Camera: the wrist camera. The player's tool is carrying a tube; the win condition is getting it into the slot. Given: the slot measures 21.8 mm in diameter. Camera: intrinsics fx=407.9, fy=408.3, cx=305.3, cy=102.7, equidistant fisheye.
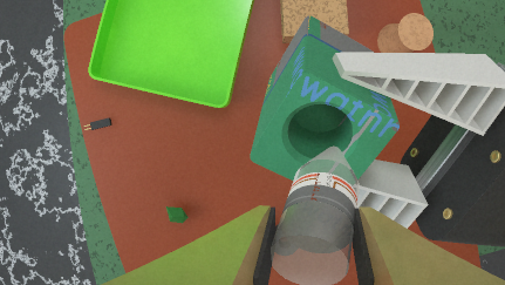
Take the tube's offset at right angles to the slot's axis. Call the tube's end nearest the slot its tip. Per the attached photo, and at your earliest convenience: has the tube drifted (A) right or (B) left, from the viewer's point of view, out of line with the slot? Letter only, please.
A
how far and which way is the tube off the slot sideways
4.2 mm right
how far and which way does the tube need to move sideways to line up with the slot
4.2 mm left
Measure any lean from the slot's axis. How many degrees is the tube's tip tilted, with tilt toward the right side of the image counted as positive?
9°
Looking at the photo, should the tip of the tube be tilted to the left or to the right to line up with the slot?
To the left.
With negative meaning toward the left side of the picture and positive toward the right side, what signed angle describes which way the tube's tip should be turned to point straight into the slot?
-9°
